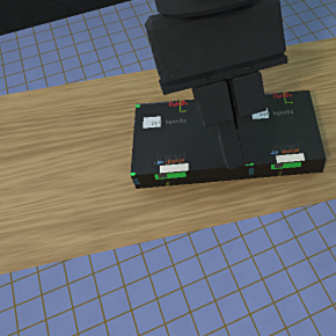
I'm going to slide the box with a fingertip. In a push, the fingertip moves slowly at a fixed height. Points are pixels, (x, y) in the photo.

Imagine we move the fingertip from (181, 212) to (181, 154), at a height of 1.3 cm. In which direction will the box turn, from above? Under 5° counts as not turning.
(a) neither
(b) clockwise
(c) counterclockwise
b
